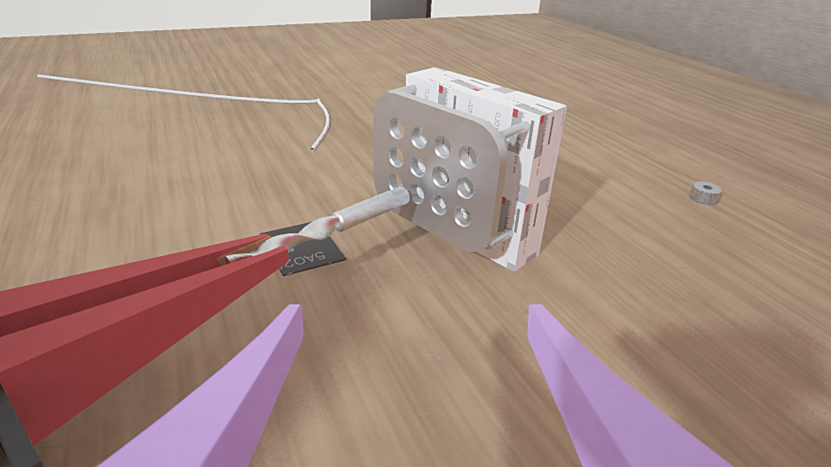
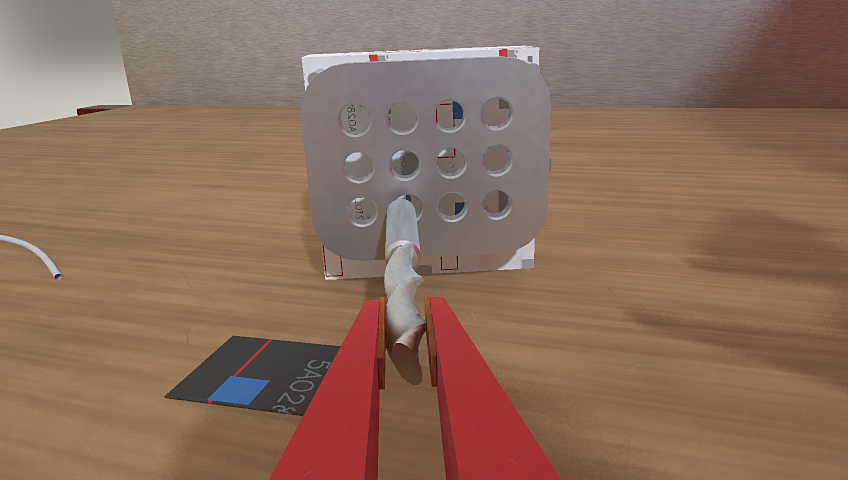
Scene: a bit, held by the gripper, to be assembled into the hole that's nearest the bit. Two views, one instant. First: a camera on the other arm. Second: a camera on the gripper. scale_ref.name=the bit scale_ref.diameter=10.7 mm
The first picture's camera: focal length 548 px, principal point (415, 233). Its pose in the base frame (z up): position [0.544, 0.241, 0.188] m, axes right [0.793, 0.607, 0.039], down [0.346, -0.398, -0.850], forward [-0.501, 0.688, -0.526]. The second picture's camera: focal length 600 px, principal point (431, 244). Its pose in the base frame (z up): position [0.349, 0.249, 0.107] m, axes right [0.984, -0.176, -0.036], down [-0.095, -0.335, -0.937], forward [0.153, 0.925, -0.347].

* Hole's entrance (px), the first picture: (416, 194)
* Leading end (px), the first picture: (404, 194)
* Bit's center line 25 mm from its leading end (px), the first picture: (371, 208)
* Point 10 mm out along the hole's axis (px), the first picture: (404, 199)
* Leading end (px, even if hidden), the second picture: (401, 212)
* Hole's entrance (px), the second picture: (407, 209)
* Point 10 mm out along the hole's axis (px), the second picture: (407, 217)
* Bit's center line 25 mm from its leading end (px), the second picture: (402, 232)
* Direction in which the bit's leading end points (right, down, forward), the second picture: [-0.06, -0.33, 0.94]
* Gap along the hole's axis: 7.7 mm
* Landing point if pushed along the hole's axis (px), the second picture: (401, 206)
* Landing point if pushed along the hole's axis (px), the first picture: (413, 190)
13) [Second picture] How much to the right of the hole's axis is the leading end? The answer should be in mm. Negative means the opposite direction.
-2.3
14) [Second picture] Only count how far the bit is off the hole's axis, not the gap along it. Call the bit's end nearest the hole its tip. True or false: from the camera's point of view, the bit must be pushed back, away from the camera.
True
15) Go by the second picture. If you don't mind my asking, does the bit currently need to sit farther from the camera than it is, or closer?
farther
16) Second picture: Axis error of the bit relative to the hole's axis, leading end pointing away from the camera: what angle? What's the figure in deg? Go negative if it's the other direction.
1.0
